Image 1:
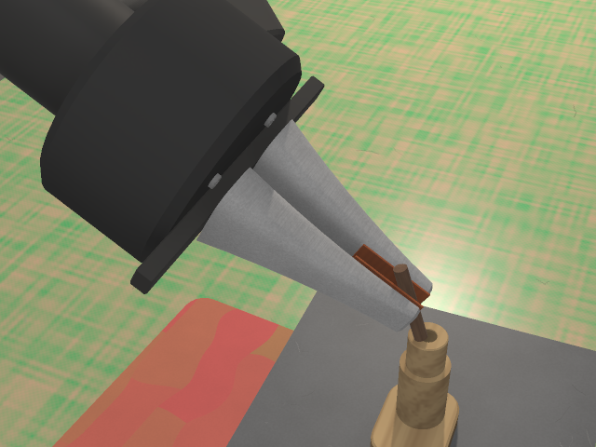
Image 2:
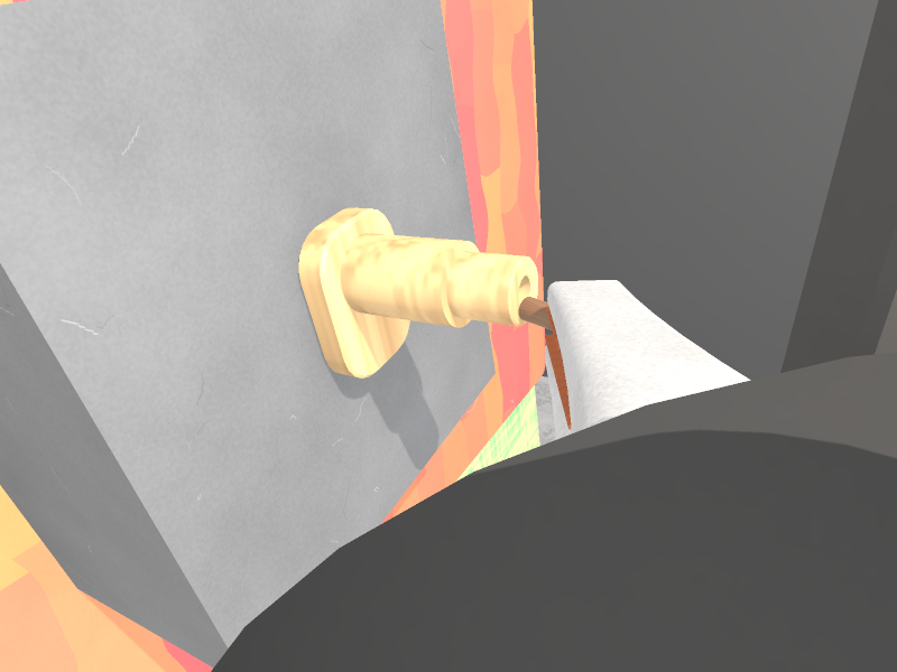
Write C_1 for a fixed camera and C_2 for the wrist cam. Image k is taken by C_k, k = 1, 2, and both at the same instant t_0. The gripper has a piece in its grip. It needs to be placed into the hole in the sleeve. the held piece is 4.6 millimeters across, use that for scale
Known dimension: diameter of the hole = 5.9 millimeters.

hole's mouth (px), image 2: (525, 291)
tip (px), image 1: (420, 337)
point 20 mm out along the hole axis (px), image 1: (432, 290)
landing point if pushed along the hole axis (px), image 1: (420, 338)
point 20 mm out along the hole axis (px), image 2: (631, 304)

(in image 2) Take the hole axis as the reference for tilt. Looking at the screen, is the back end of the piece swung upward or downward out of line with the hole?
downward

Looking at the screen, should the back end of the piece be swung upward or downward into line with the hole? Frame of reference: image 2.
upward

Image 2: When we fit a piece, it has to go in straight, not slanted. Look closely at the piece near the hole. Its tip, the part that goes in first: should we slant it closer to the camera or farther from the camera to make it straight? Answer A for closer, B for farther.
A

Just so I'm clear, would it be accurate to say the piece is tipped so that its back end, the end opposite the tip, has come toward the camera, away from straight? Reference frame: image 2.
Yes
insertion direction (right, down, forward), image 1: [0.02, 0.79, 0.62]
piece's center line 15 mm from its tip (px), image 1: (410, 301)
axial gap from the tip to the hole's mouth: 0.9 mm
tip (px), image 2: (526, 308)

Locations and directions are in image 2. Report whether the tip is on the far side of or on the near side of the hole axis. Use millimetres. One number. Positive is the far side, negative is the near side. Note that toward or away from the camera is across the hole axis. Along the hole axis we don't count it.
-0.3
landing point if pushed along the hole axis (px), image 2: (522, 307)
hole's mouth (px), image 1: (428, 335)
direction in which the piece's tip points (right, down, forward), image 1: [0.30, 0.83, 0.48]

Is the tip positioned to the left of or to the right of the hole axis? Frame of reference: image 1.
left

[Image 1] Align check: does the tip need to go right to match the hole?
yes

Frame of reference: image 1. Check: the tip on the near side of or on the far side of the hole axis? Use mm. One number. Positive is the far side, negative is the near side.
-2.0
